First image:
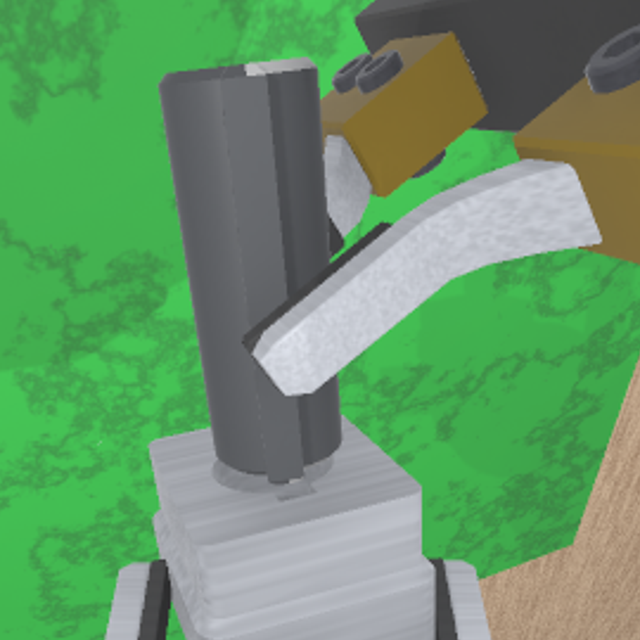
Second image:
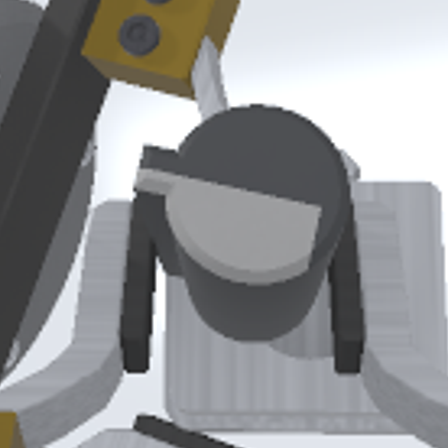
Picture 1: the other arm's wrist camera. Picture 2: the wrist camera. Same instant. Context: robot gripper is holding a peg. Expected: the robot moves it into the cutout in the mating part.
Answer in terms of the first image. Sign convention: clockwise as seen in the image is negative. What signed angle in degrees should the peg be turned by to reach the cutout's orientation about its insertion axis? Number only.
13
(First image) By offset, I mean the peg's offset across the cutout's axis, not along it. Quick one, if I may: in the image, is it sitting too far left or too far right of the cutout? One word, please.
right
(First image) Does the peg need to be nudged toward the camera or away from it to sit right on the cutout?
Away from it
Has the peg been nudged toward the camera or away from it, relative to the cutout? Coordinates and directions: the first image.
Toward it
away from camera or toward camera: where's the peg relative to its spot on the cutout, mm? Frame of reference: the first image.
toward camera, 6.5 mm
